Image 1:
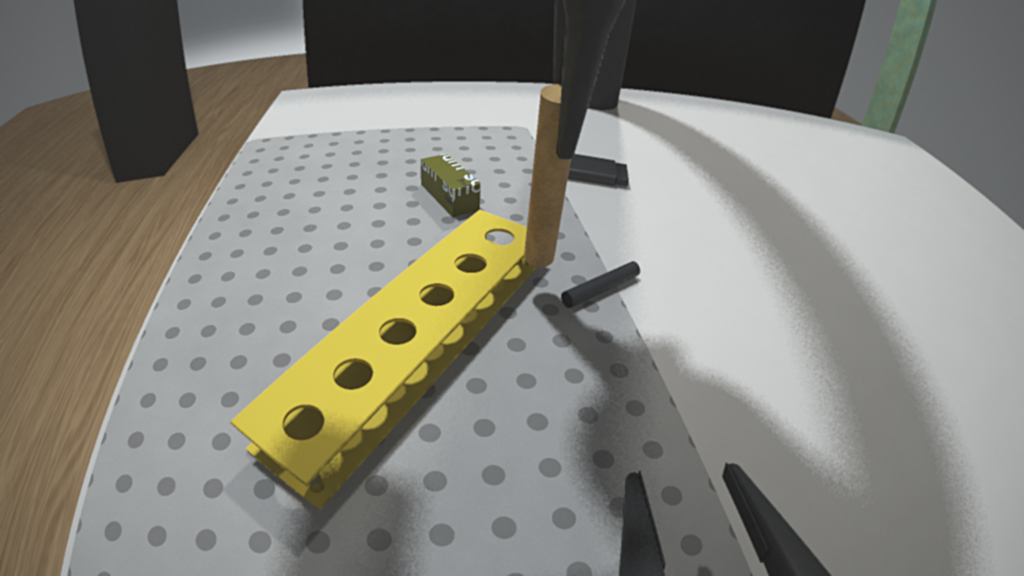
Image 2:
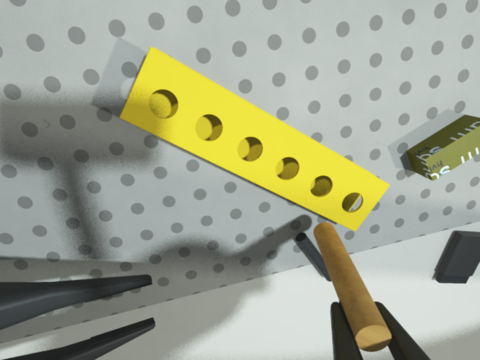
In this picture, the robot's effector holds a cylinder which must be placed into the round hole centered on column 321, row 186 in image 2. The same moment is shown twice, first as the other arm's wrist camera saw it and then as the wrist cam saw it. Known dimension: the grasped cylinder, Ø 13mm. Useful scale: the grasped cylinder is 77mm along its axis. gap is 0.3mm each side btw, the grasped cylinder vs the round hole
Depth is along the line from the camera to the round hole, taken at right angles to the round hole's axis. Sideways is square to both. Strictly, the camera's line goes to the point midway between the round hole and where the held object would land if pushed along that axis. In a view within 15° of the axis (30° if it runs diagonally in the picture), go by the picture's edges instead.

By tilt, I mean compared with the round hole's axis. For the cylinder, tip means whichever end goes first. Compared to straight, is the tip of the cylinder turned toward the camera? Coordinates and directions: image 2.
No

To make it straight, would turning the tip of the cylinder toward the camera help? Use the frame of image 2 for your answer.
Yes

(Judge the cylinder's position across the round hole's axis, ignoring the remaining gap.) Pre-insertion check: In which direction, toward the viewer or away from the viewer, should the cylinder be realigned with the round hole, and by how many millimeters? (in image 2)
Toward the viewer, 23.8 mm

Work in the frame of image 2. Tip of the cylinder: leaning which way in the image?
Right

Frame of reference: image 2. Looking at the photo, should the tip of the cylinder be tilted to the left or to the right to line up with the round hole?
To the left.
